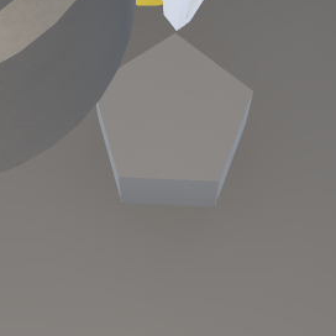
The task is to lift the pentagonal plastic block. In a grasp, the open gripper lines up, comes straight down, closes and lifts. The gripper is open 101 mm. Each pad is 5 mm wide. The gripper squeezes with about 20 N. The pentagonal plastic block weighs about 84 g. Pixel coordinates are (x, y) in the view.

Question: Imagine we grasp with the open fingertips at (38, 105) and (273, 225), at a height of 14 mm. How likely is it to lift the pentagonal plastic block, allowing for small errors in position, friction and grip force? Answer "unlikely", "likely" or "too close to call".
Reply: likely
